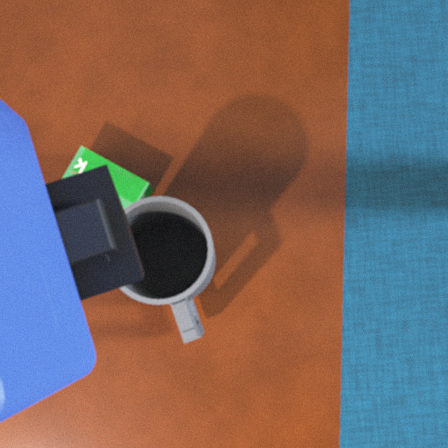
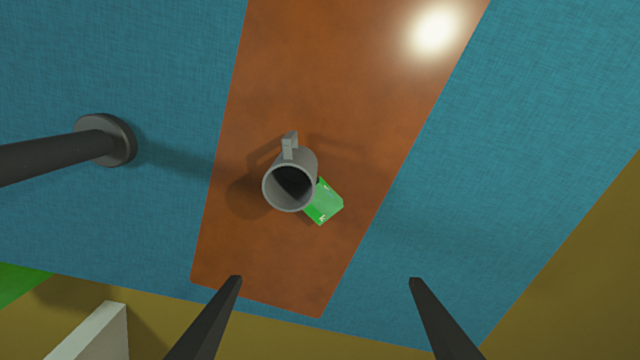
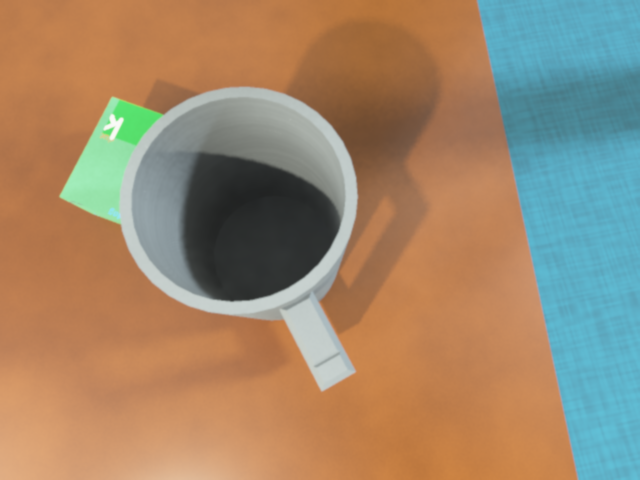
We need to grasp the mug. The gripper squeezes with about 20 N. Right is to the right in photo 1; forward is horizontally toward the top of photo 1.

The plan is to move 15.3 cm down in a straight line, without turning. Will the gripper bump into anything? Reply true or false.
false
